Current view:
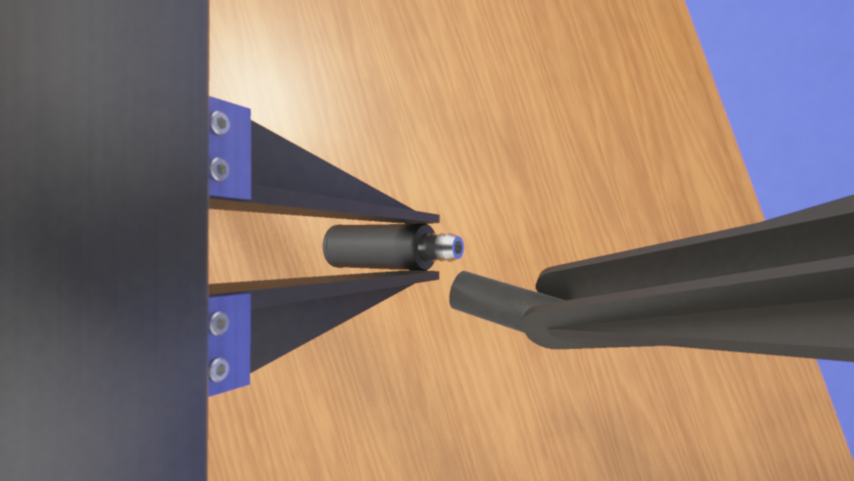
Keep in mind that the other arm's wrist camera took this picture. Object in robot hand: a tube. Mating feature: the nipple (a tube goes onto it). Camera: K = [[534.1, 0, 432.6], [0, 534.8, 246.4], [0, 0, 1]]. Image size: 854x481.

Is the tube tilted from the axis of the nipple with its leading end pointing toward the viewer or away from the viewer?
Toward

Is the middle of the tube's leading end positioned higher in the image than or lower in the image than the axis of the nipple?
Lower

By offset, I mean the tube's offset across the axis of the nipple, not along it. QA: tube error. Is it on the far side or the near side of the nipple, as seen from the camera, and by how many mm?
Near side, 2 mm

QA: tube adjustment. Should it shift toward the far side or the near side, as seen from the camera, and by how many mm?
Far side, 2 mm

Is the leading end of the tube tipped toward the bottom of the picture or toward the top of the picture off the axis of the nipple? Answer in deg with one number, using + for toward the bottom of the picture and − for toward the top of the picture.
-13.1

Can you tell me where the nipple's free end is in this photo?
[458, 247]

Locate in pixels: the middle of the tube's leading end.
[458, 289]

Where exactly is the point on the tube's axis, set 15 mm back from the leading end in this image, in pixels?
[499, 302]

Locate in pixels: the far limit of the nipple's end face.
[464, 248]

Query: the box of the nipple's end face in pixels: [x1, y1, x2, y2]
[452, 236, 464, 259]

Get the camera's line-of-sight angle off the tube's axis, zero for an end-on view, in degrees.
66.5°

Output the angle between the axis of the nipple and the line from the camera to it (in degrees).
59.0°

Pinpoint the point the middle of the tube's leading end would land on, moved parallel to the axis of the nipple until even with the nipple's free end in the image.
[453, 289]

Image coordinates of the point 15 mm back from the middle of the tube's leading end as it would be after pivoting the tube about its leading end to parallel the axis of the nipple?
[499, 292]

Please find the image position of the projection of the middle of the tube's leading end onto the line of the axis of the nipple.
[462, 247]
